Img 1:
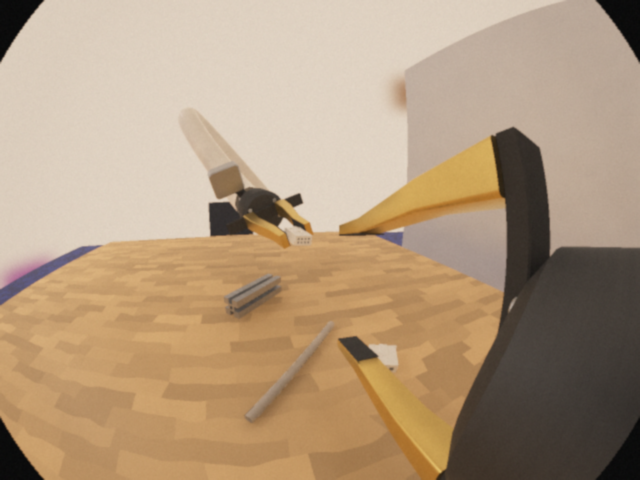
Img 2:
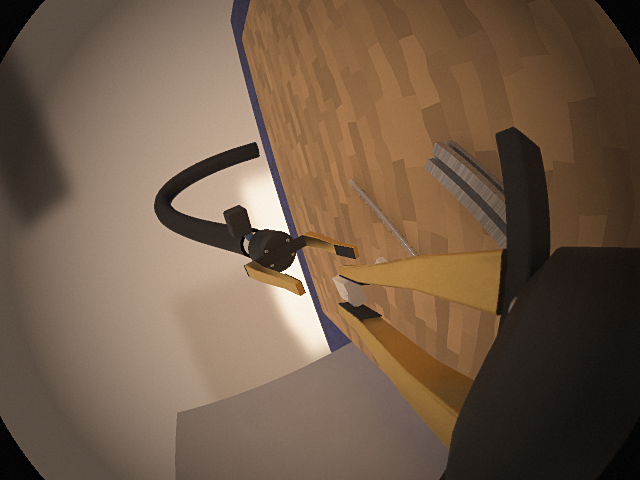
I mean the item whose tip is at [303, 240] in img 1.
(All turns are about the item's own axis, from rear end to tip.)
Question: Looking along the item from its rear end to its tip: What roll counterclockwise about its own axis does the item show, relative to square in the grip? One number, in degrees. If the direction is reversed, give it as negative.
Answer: 26

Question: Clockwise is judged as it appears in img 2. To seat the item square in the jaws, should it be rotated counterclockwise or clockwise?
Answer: Clockwise

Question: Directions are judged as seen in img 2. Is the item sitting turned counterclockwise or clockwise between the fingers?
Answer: Counterclockwise

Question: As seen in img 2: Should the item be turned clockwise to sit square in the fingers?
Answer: Yes

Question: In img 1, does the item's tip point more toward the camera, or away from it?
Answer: Toward
